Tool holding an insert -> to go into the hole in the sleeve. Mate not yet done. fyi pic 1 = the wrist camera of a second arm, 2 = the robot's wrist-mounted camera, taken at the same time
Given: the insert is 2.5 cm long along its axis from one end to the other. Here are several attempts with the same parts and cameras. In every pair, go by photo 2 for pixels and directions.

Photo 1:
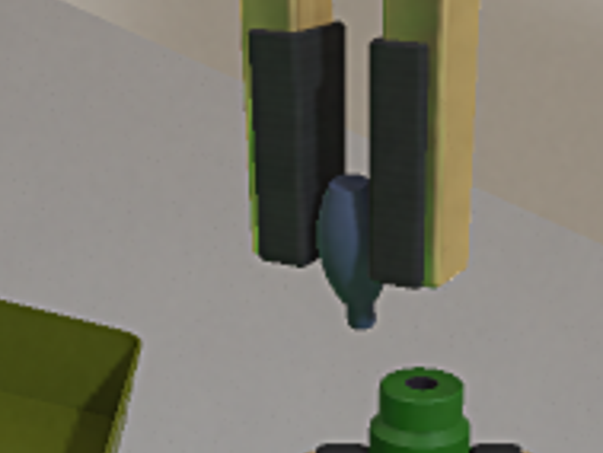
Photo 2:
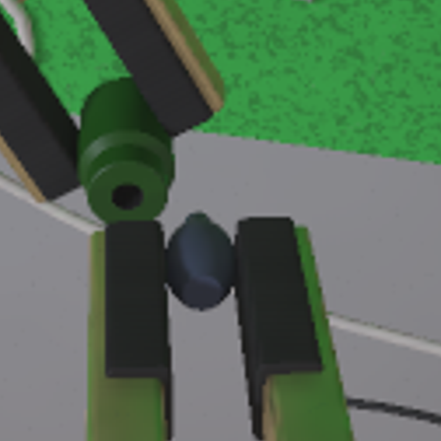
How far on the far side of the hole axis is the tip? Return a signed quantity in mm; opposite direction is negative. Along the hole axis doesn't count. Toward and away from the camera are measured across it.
1
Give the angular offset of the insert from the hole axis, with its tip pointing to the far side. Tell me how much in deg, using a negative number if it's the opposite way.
13
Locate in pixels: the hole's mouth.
(127, 196)
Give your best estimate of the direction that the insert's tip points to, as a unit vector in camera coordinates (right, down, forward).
[0.01, -0.45, 0.89]

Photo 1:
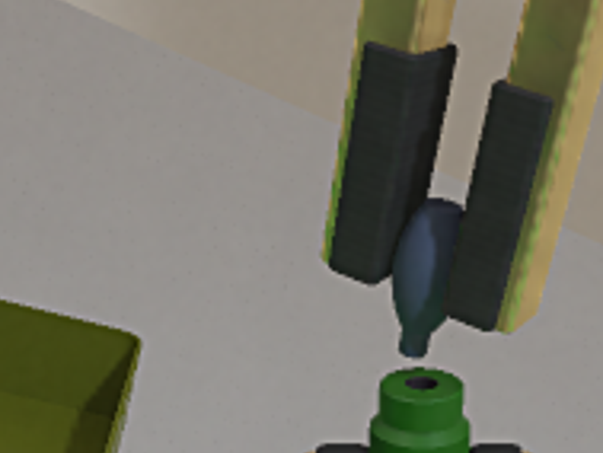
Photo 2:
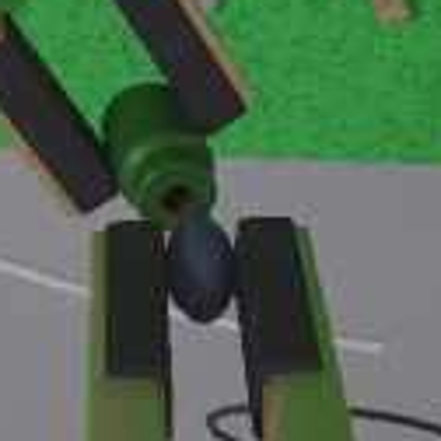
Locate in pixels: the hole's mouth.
(177, 199)
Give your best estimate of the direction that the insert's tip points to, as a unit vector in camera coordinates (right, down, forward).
[-0.03, -0.62, 0.79]
